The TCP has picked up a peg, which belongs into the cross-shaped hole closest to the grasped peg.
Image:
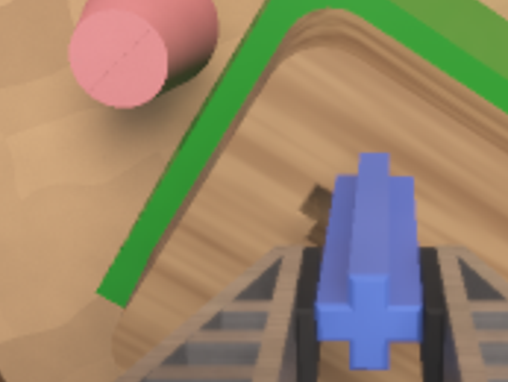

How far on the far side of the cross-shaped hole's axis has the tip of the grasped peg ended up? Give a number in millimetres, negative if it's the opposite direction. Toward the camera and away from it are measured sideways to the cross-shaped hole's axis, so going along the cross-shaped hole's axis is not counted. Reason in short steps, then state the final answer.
Tip at (374, 188), cross-shaped hole at (340, 219)
Gap along the axis ≈ 10.4 mm
Pushed straight in, it lands at (374, 168)
Its miss has a component of 52.0 px closer to the camera
Scale that way ≈ 5.01 px/mm
Offset = 52.0 / 5.01 = 10.4 mm
So: -10.4
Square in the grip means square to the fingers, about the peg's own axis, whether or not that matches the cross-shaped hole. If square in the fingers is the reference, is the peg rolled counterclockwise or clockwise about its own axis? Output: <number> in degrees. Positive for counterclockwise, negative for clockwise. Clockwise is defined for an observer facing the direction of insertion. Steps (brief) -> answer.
Across its tip, its midline runs from (340, 188) to (409, 188)
Square in the fingers, that would run from (340, 188) to (409, 188)
So it's rolled about 0°
So: 0
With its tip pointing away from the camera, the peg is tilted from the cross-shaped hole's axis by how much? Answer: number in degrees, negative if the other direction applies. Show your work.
Tip at (374, 188)
50 mm back along its center line: (369, 308)
If it were straight, that would be at (374, 322)
The difference has a component of 13.3 px closer to the camera
At about 6.77 px/mm, that's 13.3 / 6.77 = 2.0 mm
Its rear end leans asin(2.0 / 50) = 2° that way, so its tip points farther from the camera
So: 2
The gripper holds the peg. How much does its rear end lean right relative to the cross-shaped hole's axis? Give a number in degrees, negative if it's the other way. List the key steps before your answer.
Tip at (374, 188)
50 mm back along its center line: (369, 308)
If it were straight, that would be at (374, 322)
The difference has a component of 6.0 px left
At about 7.62 px/mm, that's 6.0 / 7.62 = 0.8 mm
Its rear end leans asin(0.8 / 50) = 1° that way, so its tip points right
So: -1
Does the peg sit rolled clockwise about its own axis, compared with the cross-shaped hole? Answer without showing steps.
no
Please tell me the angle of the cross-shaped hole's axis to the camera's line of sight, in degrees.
22°
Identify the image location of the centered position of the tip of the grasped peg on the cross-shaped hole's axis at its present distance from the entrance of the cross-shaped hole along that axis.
(338, 241)
